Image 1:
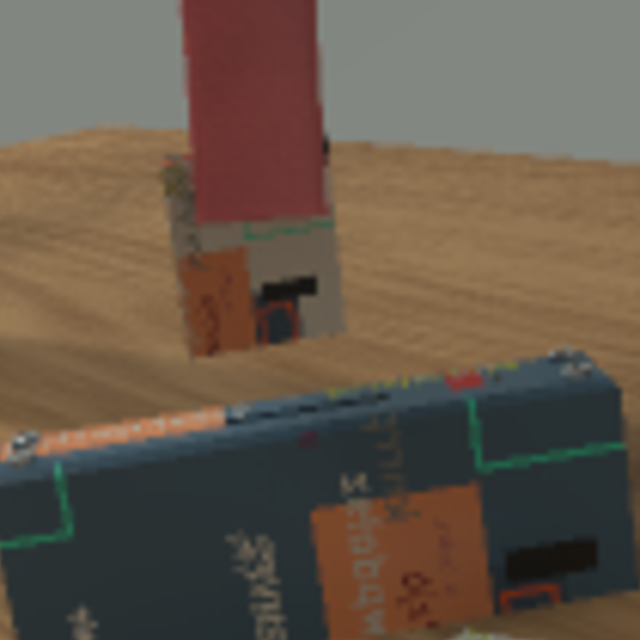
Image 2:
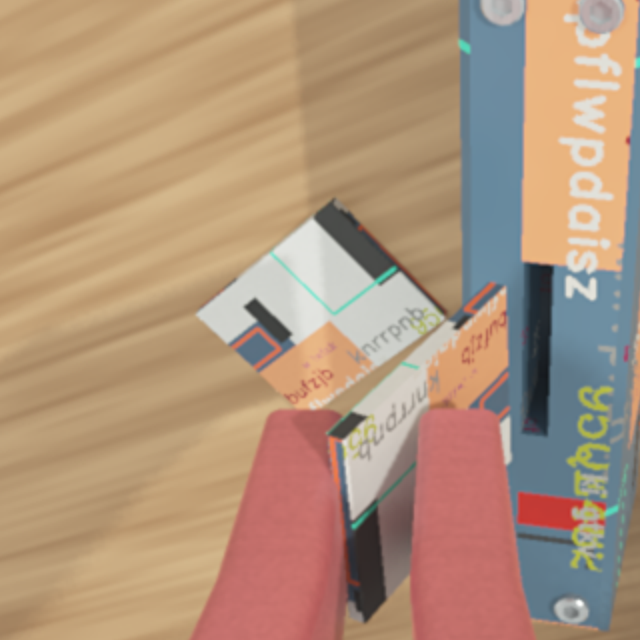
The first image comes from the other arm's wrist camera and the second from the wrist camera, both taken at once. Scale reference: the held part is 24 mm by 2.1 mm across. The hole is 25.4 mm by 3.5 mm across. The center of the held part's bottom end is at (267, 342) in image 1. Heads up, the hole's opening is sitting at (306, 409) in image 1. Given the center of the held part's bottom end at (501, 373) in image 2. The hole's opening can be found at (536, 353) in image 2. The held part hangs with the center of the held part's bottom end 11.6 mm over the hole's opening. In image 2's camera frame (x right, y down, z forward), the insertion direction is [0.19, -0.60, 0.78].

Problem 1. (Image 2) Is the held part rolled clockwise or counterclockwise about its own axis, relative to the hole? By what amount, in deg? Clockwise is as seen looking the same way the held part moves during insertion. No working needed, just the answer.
Counterclockwise, 2 degrees

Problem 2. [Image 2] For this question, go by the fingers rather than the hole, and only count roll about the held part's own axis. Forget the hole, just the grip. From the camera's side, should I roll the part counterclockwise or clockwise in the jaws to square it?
clockwise

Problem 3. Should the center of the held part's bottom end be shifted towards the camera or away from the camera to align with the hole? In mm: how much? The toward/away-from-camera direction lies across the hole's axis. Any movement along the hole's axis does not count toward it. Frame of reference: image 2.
Away, 3.9 mm

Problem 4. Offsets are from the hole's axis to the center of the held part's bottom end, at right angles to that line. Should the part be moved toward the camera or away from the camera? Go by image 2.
away from the camera

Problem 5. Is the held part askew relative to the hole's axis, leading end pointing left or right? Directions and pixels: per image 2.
Right

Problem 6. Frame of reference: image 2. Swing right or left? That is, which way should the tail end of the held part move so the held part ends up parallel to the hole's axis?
Right
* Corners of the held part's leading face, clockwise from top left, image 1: (188, 353), (344, 325), (346, 332), (189, 360)
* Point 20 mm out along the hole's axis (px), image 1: (289, 280)
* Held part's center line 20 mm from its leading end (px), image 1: (252, 223)
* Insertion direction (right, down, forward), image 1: [0.08, 0.95, 0.29]
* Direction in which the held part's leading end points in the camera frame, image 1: [0.00, 0.83, 0.56]
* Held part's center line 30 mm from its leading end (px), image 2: (357, 522)
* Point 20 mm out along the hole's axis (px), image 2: (505, 451)
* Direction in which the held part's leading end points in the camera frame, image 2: [0.48, -0.53, 0.70]
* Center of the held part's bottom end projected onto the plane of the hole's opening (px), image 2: (519, 319)
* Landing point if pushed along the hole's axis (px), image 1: (278, 417)

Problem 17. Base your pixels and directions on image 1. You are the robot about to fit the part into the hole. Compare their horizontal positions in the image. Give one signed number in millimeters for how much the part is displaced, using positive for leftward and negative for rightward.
+4.5 mm

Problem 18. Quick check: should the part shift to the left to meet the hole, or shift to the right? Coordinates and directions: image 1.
It should shift to the right.
